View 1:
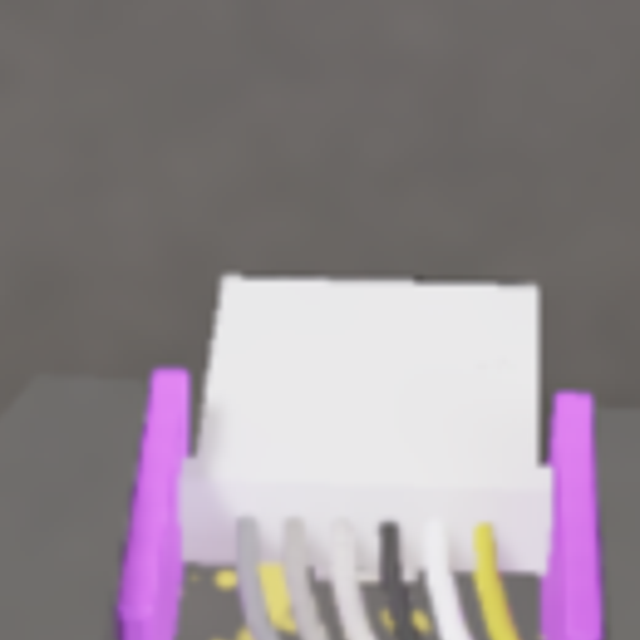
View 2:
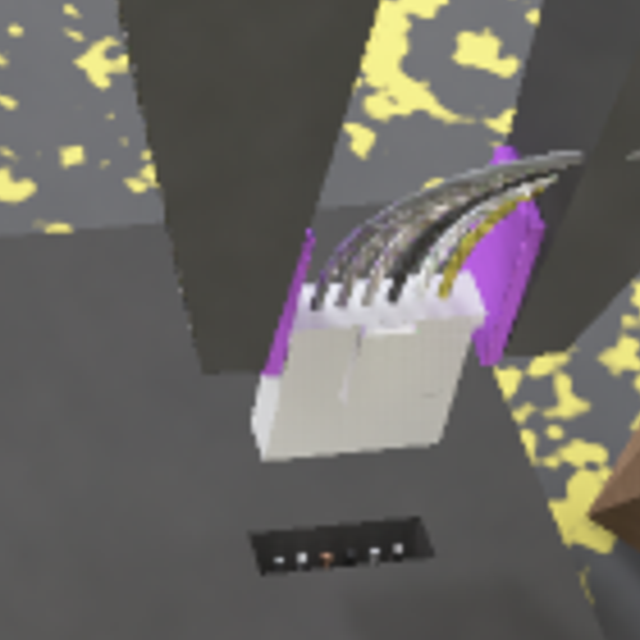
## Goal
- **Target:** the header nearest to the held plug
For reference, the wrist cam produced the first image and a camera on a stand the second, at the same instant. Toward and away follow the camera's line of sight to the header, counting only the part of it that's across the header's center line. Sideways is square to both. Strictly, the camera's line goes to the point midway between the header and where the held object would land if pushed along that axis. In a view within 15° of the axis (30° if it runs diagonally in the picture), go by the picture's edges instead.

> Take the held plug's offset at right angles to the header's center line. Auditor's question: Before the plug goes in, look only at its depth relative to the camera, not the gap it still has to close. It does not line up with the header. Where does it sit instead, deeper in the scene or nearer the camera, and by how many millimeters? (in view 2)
Deeper in the scene, 5.8 mm

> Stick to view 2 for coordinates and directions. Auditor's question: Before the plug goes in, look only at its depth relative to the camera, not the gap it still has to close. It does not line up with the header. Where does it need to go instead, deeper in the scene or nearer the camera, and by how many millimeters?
Nearer the camera, 5.8 mm

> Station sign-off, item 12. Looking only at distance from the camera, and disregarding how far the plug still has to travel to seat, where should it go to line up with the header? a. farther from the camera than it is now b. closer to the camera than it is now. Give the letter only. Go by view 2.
b

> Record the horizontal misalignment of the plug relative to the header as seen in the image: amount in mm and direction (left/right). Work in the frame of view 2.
2.7 mm left

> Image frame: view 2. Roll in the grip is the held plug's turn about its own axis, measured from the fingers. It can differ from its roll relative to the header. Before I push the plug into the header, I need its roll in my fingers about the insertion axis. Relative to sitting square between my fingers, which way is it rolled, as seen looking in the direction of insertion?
Counterclockwise

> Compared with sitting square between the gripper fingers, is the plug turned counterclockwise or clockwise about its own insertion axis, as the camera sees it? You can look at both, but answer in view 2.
Counterclockwise
